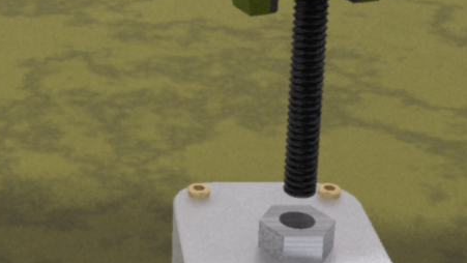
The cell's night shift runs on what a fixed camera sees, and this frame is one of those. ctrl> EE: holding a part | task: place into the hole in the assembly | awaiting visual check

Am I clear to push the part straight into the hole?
Yes. It's lined up and straight, so push it straight in.

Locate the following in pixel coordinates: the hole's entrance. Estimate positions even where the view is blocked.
[297, 220]

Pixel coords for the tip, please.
[299, 191]

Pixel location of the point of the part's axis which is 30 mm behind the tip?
[309, 36]

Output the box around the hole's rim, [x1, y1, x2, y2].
[278, 211, 315, 229]

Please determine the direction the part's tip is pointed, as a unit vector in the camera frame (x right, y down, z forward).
[0.04, 0.94, 0.32]

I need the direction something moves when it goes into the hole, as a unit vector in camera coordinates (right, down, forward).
[0.04, 0.95, 0.32]

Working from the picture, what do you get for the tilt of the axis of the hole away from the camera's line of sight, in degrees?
61°

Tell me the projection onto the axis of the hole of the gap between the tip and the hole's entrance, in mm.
5.9 mm

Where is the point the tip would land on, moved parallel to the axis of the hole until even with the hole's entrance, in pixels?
[297, 219]
